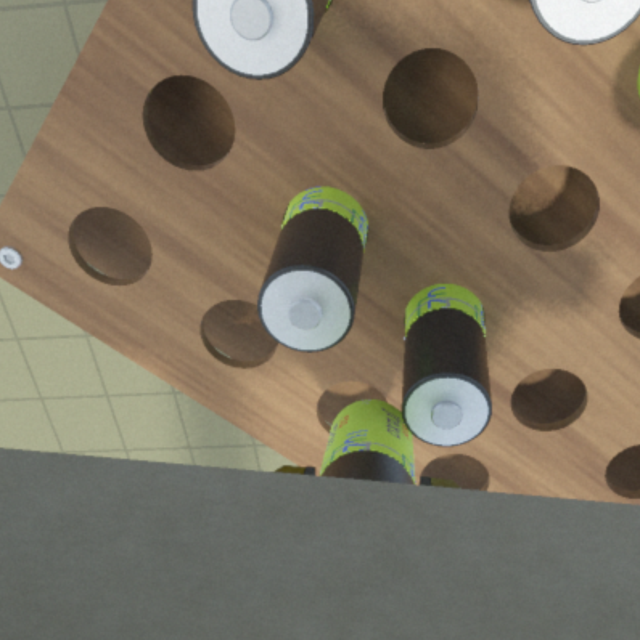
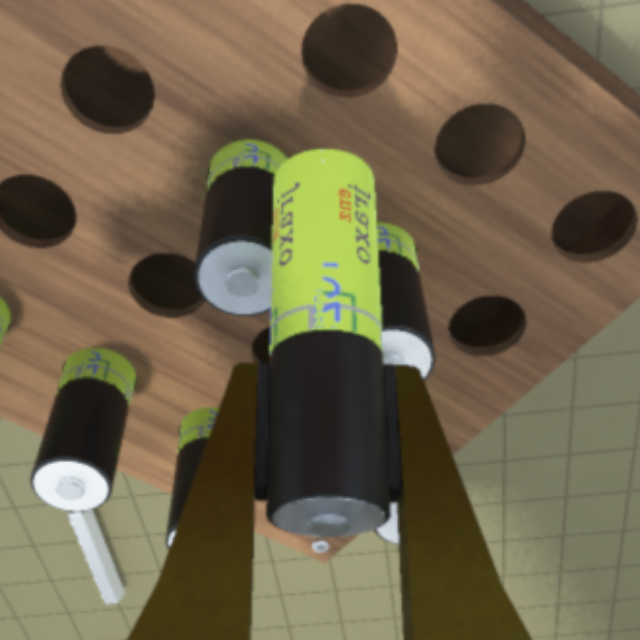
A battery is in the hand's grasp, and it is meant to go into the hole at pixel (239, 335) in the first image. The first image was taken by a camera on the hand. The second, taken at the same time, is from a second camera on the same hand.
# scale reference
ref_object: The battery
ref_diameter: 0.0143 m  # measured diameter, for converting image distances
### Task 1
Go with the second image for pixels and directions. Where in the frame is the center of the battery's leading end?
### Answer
(323, 181)
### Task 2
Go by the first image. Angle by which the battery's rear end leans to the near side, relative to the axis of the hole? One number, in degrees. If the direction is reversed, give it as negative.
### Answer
20
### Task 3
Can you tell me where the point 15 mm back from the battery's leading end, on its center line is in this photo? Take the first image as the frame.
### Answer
(368, 466)
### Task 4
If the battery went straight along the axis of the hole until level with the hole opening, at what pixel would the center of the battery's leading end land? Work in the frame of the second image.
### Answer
(320, 114)
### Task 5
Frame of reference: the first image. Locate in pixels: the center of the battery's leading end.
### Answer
(371, 438)
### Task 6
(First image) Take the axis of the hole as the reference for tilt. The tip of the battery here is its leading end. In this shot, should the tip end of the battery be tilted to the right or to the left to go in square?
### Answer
It should be tilted to the left.
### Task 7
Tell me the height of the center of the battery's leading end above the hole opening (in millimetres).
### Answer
22.0
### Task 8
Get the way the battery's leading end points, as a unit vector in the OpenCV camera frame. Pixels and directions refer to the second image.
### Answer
[0.01, -0.86, 0.52]
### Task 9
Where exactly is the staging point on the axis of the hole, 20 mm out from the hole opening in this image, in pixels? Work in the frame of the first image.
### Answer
(218, 394)
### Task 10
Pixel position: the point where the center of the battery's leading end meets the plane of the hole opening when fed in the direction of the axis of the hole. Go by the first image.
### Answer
(377, 370)
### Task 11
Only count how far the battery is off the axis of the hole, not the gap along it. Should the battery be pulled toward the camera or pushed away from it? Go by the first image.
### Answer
pulled
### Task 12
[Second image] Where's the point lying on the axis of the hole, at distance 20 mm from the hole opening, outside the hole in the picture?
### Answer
(501, 207)
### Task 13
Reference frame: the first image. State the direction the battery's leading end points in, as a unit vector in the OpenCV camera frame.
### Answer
[0.03, -0.32, 0.95]
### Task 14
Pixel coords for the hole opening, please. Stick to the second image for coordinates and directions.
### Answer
(479, 145)
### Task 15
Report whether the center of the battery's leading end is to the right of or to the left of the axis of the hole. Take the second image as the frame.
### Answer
Left
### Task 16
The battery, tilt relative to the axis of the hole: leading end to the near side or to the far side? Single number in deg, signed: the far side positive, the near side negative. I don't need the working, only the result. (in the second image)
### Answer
-20
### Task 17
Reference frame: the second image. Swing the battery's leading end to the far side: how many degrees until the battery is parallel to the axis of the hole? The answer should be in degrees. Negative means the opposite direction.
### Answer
20
